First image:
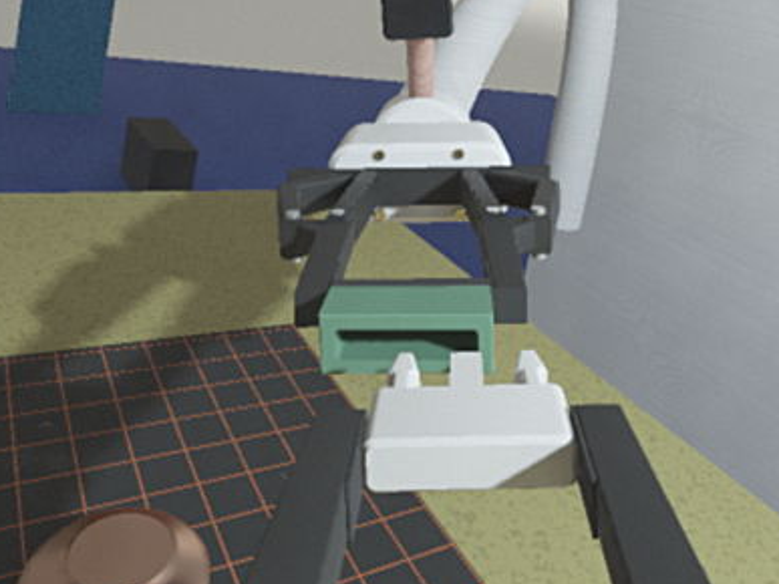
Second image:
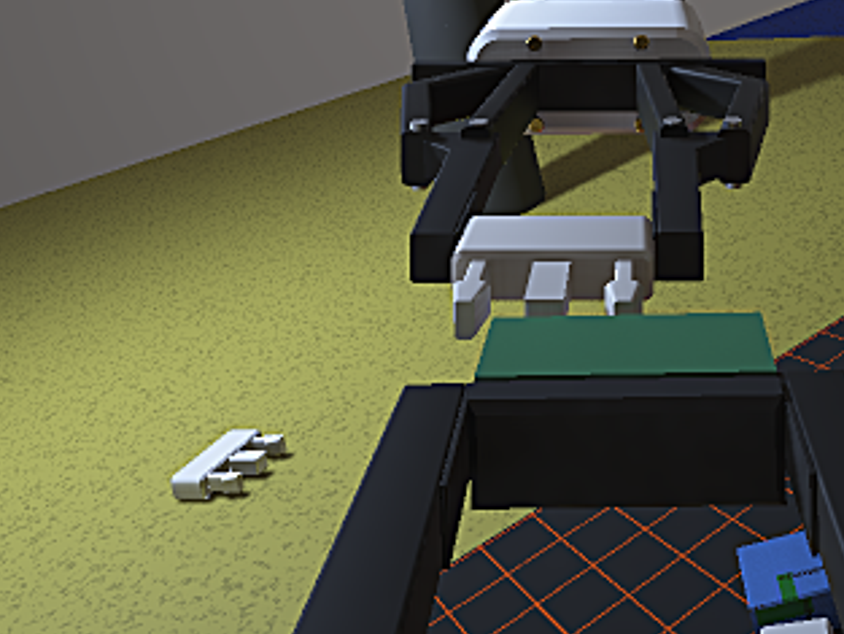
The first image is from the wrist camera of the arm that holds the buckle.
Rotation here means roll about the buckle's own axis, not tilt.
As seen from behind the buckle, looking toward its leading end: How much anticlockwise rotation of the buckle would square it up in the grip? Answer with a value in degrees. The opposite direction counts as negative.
0
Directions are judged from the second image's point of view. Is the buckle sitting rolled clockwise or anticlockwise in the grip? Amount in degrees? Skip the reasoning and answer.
0 degrees
